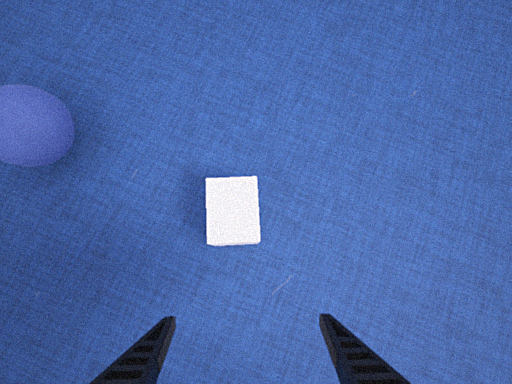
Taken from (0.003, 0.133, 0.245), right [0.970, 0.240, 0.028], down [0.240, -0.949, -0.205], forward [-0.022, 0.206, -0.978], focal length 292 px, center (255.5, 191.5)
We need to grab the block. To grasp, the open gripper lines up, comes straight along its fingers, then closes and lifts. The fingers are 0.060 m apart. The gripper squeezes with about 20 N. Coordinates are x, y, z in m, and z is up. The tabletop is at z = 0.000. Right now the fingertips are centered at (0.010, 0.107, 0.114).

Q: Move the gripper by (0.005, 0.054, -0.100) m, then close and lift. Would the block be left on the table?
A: Yes.
